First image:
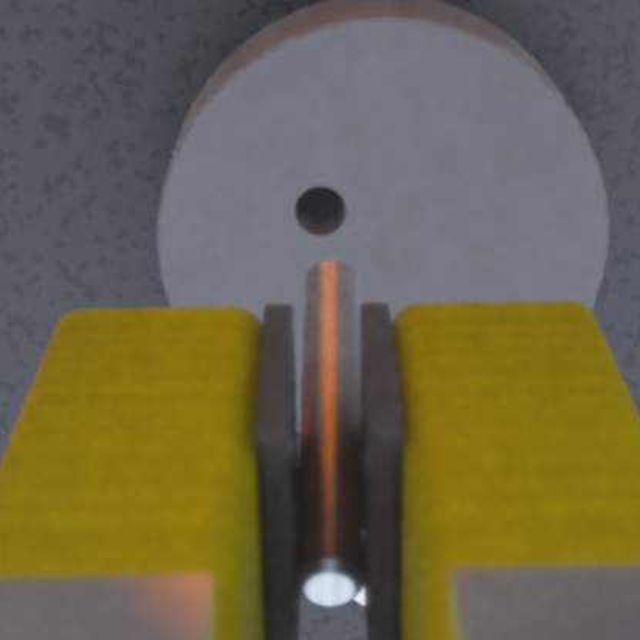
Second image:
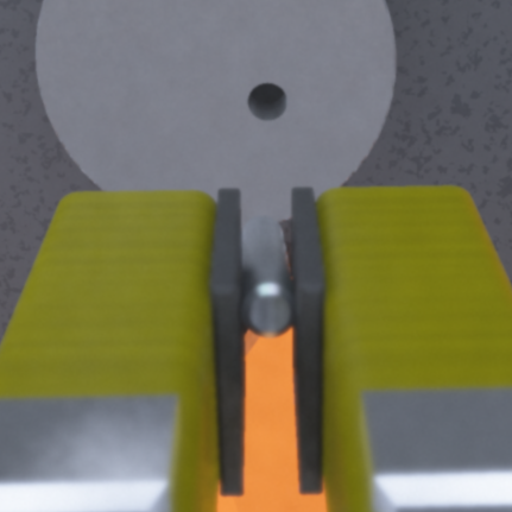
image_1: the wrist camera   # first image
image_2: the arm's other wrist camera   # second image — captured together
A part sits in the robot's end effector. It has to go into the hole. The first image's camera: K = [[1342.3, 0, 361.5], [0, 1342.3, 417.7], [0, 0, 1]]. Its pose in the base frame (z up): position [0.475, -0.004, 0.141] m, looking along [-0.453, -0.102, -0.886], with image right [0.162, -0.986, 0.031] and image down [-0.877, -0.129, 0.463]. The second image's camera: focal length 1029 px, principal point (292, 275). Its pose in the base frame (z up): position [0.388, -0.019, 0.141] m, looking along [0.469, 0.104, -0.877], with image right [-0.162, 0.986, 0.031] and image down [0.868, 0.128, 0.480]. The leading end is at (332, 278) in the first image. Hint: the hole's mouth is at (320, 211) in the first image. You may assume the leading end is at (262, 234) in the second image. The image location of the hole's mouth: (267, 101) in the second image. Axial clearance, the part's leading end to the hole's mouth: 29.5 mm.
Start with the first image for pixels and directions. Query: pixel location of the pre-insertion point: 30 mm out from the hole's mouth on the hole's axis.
(321, 333)

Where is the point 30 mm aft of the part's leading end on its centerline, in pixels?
(329, 567)

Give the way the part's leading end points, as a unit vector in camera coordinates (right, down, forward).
[-0.01, -0.68, 0.73]

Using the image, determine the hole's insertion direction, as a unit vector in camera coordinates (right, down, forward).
[-0.03, -0.46, 0.89]

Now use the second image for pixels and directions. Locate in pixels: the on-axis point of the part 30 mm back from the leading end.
(269, 307)

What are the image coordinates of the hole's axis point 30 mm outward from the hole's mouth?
(270, 197)

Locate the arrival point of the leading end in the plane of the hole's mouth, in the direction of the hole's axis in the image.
(261, 134)

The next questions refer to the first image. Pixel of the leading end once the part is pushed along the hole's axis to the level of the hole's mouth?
(328, 167)

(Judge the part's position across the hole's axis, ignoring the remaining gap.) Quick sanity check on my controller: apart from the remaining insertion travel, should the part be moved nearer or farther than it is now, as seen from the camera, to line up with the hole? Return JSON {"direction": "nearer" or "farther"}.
{"direction": "farther"}

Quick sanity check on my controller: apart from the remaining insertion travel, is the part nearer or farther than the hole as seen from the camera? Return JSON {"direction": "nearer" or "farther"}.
{"direction": "nearer"}

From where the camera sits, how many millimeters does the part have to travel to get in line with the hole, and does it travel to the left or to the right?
0.9 mm, to the left

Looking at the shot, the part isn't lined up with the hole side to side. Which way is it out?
Right

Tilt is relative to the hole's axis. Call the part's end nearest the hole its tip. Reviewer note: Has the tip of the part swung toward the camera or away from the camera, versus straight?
The tip has swung 15° toward the camera.

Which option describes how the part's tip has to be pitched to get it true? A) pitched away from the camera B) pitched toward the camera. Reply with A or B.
A

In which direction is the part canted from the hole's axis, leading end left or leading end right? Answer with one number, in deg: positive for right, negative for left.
1
